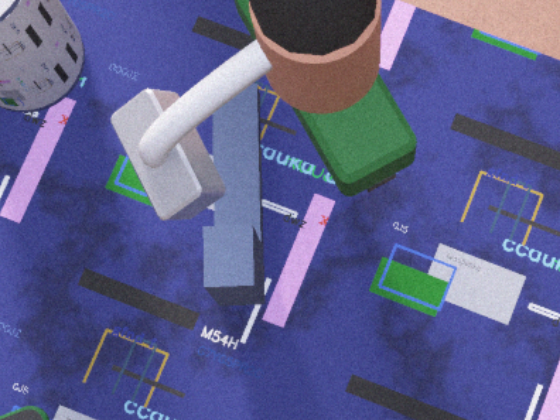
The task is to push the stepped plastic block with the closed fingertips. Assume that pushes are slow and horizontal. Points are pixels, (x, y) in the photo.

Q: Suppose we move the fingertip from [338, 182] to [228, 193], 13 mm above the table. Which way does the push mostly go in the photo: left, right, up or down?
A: left

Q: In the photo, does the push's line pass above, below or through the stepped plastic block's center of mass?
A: Above it

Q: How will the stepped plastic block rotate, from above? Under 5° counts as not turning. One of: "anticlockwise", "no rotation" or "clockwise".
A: anticlockwise
